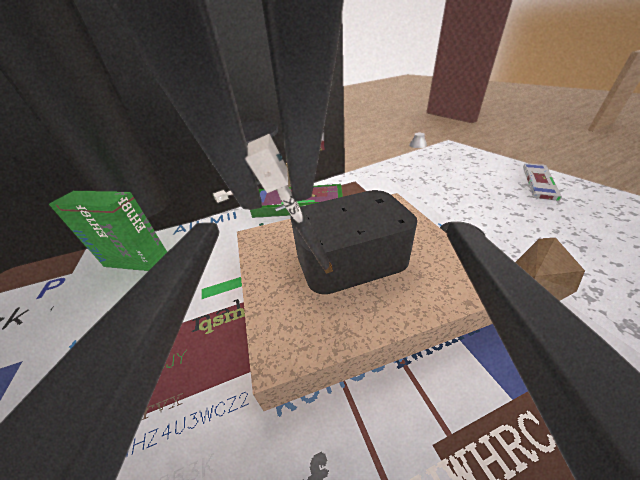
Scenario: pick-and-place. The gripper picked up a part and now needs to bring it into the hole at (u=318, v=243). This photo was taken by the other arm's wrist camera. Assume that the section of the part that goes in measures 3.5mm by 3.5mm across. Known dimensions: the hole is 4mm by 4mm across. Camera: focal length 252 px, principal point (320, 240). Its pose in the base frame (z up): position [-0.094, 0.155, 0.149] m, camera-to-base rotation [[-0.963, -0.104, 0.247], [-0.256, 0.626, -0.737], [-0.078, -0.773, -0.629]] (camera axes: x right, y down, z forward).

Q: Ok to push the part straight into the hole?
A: Not yet. Swing the part's back end 16.5° right and 6.0° away from the camera, pivoting on its tip. Twist it 12.5° counterclockwise, as seen from its back end. Shift the part 4.3 mm left and 22.0 mm away from the camera. Then guide it straight in.
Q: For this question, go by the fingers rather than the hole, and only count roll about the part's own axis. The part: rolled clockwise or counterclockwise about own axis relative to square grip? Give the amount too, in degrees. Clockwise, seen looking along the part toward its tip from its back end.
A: Hard to tell from this view: probably between 29.0° clockwise and 29.0° counterclockwise. I'd look again from closer, or from another side.
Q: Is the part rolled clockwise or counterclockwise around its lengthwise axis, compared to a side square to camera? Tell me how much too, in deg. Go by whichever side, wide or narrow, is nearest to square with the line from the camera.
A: Unclear from this view: somewhere between 65.0° clockwise and 7.0° clockwise. I'd look again from closer, or from another side.
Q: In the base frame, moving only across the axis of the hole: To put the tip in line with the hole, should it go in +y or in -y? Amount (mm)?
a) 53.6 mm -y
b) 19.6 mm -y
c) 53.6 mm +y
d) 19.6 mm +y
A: b
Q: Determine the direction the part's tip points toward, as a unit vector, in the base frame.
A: [-0.24, -0.18, -0.95]
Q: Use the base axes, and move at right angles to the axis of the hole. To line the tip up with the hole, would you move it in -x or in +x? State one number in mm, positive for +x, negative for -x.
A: +10.8
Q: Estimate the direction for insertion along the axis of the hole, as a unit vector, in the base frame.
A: [0.00, 0.00, -1.00]
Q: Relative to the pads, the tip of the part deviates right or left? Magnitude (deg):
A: Right, 17.5°
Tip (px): (329, 269)
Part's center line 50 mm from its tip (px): (283, 190)
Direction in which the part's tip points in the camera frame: [0.35, 0.65, 0.68]
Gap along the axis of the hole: 0.7 mm
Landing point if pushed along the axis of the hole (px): (329, 270)
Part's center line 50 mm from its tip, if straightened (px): (321, 175)
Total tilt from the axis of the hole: 17.5°
